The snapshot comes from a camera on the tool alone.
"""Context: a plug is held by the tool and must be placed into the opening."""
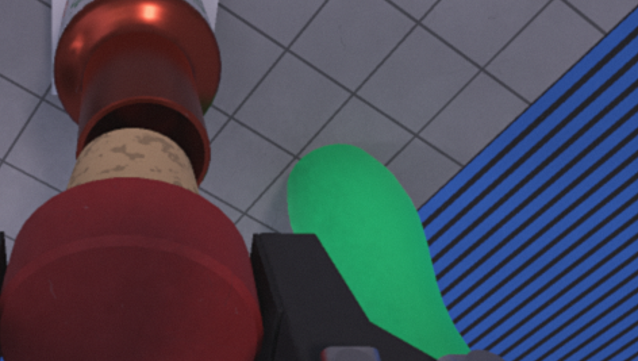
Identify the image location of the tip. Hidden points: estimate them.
x=132, y=181
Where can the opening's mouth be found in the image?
x=143, y=158
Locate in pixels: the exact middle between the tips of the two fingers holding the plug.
x=127, y=271
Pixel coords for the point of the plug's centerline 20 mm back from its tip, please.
x=130, y=244
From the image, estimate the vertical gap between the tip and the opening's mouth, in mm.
23.3 mm
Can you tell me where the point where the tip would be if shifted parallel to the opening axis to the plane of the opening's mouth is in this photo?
x=130, y=127
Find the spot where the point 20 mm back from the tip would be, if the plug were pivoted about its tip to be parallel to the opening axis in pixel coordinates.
x=135, y=242
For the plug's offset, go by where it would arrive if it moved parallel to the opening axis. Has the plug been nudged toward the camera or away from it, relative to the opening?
Toward it
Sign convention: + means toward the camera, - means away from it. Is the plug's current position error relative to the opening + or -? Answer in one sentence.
The error is +.
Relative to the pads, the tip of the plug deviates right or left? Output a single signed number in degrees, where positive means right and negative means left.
+2.5
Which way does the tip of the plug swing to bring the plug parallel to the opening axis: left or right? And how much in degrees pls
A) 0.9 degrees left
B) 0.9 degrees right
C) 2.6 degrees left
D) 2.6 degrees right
C
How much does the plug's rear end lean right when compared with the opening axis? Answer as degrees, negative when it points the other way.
-2.6
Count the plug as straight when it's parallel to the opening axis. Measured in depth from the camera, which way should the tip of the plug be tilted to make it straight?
Away from the camera
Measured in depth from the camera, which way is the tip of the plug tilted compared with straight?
Toward the camera
